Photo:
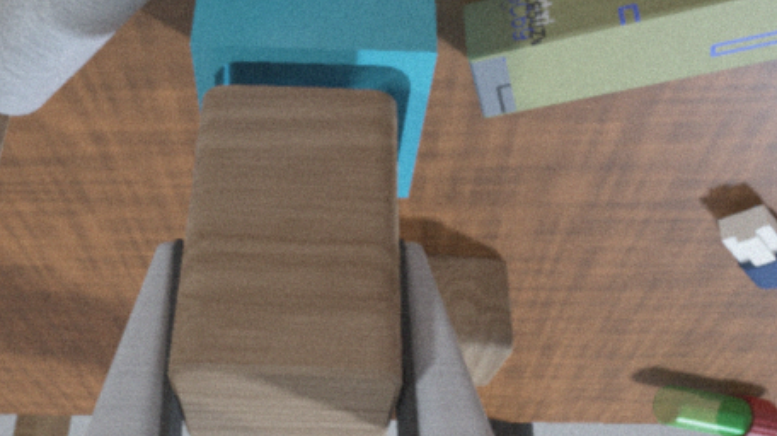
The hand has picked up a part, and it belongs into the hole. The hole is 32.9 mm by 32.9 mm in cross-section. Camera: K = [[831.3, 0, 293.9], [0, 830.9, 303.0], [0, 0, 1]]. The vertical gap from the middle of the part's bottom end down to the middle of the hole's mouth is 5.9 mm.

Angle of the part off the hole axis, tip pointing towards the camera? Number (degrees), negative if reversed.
0
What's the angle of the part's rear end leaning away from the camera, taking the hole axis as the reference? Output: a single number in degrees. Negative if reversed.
0
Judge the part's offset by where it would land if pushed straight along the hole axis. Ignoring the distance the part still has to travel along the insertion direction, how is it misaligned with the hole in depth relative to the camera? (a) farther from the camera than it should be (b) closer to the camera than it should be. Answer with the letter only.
b
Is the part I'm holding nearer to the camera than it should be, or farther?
It's nearer than it should be.
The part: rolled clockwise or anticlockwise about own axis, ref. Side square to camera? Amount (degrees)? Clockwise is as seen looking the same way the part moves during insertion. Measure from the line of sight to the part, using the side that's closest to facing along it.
Anticlockwise, 2°
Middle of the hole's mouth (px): (311, 129)
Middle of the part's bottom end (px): (298, 147)
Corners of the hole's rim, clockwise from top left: (211, 59), (414, 66), (393, 187), (226, 181)
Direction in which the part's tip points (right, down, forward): [0.04, -0.88, 0.48]
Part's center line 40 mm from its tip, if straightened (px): (288, 357)
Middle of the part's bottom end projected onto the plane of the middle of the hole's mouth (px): (300, 120)
